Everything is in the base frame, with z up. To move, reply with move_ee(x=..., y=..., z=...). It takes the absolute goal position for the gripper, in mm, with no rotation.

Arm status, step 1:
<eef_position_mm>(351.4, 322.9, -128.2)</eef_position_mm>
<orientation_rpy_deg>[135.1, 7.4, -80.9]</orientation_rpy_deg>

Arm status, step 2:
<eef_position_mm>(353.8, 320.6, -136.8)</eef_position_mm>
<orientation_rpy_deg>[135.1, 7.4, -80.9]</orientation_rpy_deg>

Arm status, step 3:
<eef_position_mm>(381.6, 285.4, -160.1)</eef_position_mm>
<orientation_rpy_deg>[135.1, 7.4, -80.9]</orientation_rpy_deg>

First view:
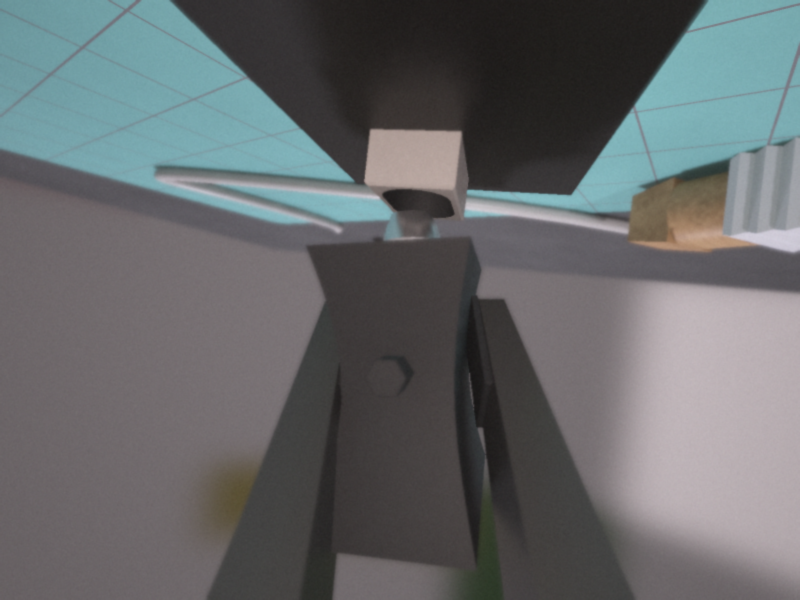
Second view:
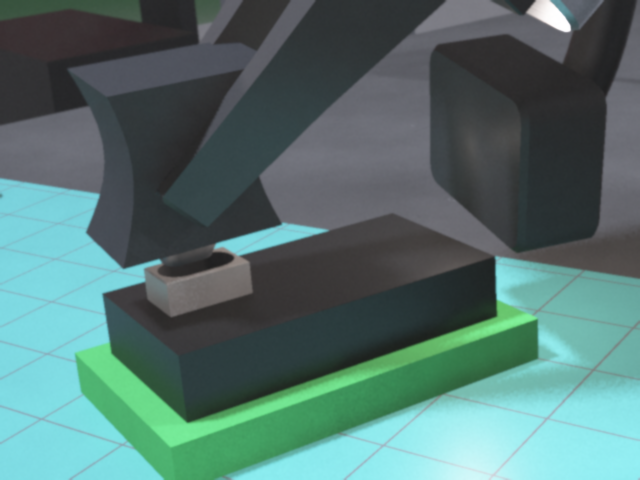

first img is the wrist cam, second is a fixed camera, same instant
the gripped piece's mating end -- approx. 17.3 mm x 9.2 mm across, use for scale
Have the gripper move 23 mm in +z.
move_ee(x=381.6, y=285.4, z=-137.1)

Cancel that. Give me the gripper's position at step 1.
(351.4, 322.9, -128.2)
